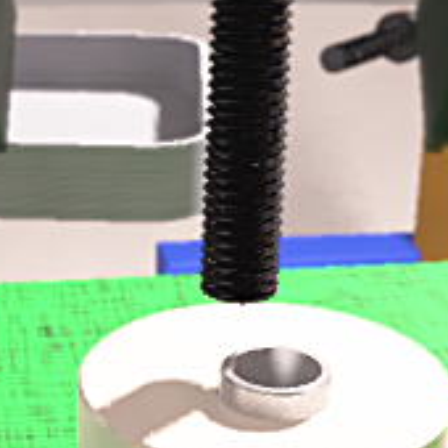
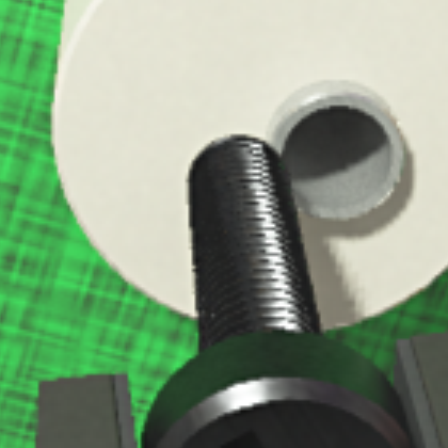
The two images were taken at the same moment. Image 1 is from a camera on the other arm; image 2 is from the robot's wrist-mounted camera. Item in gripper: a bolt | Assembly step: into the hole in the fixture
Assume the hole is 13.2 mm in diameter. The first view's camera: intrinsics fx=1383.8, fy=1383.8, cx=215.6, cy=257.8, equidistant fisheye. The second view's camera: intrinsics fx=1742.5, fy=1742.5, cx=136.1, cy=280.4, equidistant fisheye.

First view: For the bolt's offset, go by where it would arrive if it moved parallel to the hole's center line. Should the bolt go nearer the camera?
Yes
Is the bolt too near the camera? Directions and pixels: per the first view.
No
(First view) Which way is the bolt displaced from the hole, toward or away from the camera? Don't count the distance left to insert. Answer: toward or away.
away
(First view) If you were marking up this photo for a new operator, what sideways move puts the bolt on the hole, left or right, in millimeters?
Right, 6.1 mm
